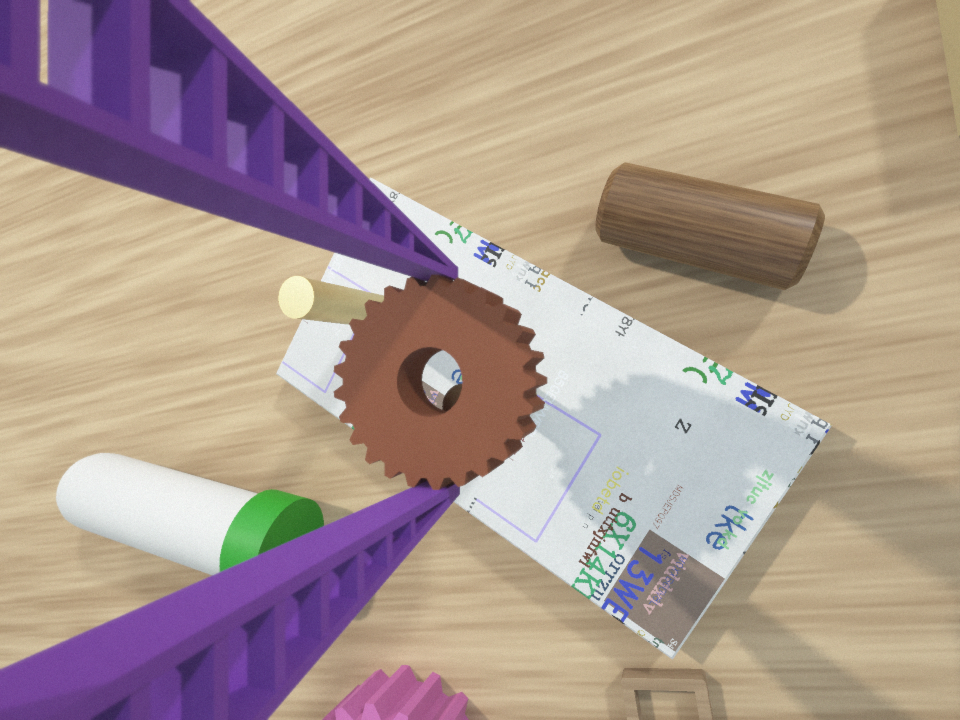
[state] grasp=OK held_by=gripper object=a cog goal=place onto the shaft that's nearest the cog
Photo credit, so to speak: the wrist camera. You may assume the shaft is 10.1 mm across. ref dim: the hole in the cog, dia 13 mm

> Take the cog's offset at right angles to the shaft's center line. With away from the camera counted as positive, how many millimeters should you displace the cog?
-1 mm
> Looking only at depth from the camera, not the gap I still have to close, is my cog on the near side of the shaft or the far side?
It's on the far side.
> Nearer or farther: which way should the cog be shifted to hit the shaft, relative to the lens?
Nearer
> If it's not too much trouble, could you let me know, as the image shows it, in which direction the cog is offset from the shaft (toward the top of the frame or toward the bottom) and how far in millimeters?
Toward the top of the frame, 6 mm
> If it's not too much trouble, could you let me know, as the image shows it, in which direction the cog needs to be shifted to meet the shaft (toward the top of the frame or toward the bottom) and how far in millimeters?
Toward the bottom of the frame, 6 mm
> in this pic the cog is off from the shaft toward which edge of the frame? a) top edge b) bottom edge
a
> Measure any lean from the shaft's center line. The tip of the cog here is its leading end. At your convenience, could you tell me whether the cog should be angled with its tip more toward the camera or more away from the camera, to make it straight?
Toward
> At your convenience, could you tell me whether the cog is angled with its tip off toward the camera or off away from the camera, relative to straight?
Away
